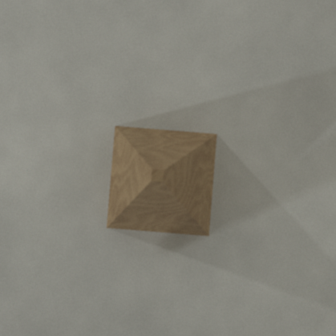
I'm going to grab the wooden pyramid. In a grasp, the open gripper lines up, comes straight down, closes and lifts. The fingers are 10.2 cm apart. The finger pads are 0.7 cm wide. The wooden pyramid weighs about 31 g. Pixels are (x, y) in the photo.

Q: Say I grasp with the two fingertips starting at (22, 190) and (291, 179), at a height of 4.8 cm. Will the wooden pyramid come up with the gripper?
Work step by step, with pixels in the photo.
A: Way in: clear.
The fingers overlap it by 0.7 cm from their tips.
Width at the pads: 1.0 cm
Once gripped, the pads press on it about 25° from head-on.
Weight: about 31 g
Center of mass: (160, 179), 0.3 cm horizontally from the middle of where it's gripped
The pads can hold that.
Answer: Yes
